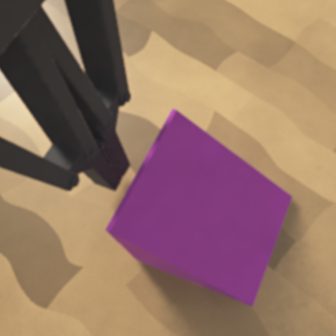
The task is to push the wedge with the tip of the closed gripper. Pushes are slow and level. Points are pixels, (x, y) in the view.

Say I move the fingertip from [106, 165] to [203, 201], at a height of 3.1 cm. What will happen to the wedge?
It slides along with almost no turn.
